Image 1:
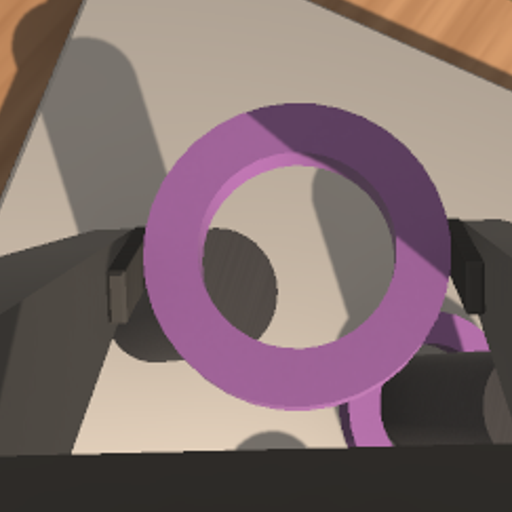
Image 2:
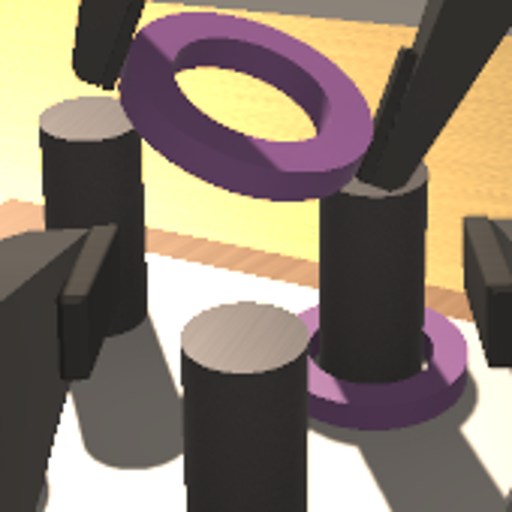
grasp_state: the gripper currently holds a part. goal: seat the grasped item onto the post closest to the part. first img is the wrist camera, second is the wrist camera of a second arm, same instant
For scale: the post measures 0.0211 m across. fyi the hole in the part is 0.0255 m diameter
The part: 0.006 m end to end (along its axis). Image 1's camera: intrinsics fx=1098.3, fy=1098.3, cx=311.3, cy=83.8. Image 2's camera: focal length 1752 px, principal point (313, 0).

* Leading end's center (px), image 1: (298, 257)
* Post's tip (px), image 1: (217, 291)
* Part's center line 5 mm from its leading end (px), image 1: (297, 248)
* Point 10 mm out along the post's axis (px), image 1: (234, 286)
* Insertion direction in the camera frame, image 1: [-0.34, 0.25, 0.91]
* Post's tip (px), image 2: (244, 336)
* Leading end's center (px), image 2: (240, 118)
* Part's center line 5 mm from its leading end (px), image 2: (251, 92)
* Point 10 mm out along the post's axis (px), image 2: (243, 283)
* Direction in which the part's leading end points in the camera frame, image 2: [-0.35, 0.81, 0.47]
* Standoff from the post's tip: 40.1 mm
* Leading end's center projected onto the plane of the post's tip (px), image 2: (243, 340)
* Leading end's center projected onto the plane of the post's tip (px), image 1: (217, 283)
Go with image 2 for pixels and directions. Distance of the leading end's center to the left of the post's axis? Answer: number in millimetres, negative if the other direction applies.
+0.2
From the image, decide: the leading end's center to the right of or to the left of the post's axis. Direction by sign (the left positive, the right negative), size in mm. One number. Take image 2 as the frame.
+0.2
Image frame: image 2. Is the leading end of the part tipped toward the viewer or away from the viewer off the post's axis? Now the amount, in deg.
Away, 9°
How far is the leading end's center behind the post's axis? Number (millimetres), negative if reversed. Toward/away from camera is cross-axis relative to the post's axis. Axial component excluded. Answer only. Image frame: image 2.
-1.3
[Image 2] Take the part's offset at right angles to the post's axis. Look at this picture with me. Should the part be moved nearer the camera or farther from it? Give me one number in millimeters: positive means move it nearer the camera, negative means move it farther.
-1.3 mm
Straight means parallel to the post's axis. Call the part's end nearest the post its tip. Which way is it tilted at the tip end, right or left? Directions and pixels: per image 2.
left
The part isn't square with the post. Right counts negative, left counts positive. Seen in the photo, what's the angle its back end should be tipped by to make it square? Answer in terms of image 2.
20°
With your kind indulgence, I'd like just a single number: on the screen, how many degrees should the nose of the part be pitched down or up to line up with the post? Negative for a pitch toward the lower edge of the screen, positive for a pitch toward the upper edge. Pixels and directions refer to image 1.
+12°
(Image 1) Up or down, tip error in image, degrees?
Down 12°
